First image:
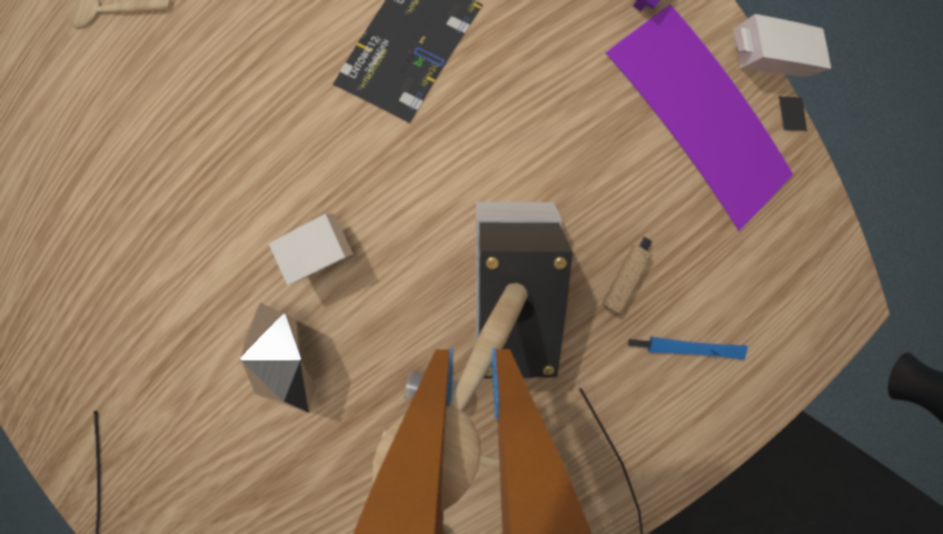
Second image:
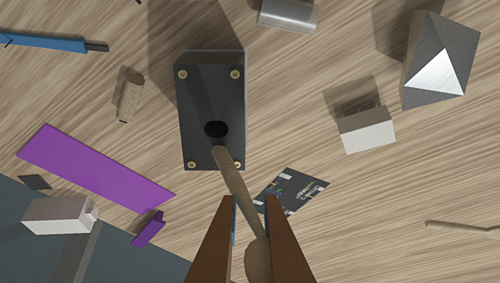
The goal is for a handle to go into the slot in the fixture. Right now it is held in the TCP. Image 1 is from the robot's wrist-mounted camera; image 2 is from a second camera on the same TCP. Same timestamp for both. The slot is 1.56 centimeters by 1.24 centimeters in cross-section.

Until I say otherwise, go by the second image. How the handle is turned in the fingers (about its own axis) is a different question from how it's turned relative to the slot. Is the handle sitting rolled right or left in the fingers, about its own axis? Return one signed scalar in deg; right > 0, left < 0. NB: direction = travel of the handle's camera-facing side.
+15
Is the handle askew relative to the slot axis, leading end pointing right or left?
Left
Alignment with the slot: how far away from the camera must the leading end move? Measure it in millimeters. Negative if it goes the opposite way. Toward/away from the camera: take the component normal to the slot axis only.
-12.5
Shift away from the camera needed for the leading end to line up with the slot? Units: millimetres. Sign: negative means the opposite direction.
-12.5
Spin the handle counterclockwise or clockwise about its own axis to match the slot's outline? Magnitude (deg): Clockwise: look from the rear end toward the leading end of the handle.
Counterclockwise, 15°
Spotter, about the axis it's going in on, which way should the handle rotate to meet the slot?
Counterclockwise
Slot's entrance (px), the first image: x=518, y=311
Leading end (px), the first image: x=518, y=288
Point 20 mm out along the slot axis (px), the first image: x=522, y=335
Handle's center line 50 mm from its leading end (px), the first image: x=487, y=348
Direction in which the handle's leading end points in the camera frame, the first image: [0.32, -0.41, 0.85]
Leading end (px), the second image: x=217, y=148
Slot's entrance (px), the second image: x=216, y=129
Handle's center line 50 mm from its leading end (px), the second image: x=239, y=192
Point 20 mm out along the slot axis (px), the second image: x=212, y=143
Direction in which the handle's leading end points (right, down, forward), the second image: [-0.32, -0.45, 0.84]
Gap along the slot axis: 1.1 mm
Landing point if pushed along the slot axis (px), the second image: x=218, y=147
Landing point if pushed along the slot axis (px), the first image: x=518, y=287
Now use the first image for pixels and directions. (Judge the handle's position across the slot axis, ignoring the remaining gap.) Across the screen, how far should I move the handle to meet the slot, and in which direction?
2.0 mm to the left
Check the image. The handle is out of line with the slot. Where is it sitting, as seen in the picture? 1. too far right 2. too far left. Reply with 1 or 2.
1
